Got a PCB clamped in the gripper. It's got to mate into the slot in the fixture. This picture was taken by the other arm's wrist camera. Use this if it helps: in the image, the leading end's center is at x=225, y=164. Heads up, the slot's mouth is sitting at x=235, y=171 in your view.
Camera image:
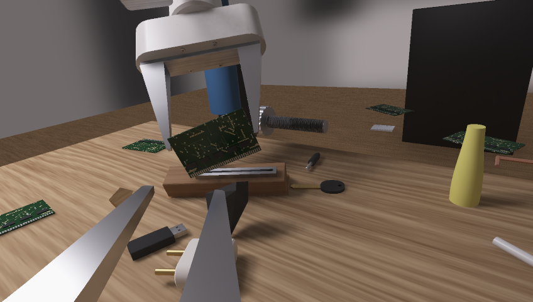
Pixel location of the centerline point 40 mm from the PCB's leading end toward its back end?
x=207, y=129

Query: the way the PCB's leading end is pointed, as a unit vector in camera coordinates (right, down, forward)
[0.37, 0.82, 0.43]

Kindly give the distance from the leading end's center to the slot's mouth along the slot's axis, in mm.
11.3 mm

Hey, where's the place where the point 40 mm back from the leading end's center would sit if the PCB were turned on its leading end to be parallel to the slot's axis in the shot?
x=216, y=132

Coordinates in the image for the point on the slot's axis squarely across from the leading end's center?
x=233, y=163

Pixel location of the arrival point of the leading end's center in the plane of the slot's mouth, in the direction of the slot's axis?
x=228, y=171

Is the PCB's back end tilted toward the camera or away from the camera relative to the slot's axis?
Away

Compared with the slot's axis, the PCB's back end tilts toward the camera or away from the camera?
Away

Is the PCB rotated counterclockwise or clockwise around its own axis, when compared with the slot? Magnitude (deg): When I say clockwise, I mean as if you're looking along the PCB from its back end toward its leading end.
Counterclockwise, 13 deg

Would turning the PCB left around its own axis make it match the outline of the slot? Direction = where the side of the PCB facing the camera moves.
Yes

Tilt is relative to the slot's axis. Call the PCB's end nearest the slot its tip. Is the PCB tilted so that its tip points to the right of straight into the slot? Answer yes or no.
yes

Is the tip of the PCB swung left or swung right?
It's swung right.

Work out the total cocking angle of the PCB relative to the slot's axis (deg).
21 deg
